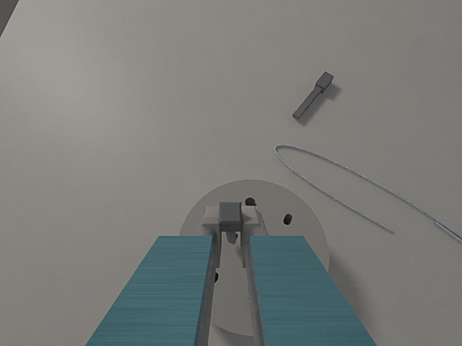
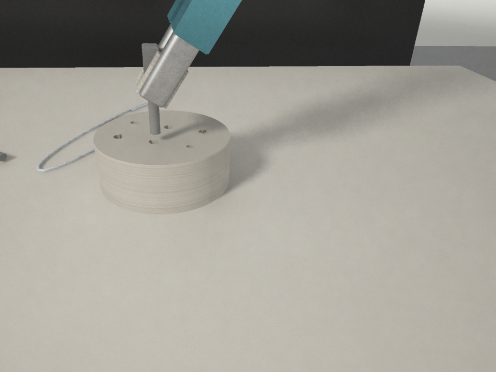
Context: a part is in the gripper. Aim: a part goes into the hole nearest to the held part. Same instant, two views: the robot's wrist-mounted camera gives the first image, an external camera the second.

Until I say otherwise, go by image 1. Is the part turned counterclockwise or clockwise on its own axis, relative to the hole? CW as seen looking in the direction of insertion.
counterclockwise

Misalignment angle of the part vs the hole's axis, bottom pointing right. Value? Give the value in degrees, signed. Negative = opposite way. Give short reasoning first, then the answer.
Bottom at (232, 237)
50 mm back along its center line: (230, 218)
If it were straight, that would be at (233, 217)
The difference has a component of 2.3 px left
At about 2.04 px/mm, that's 2.3 / 2.04 = 1.1 mm
Its back end leans asin(1.1 / 50) = 1° that way, so its bottom points right
Answer: 1

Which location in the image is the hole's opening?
(233, 238)

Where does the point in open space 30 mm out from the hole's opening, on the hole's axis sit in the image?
(233, 227)

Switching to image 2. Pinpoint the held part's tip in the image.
(155, 132)

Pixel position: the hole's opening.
(154, 141)

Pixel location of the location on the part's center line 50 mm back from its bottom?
(151, 62)

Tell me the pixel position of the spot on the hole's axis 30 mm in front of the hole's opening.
(151, 101)

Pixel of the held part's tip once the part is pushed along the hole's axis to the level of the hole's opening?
(156, 141)

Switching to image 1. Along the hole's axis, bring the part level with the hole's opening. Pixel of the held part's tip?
(232, 240)
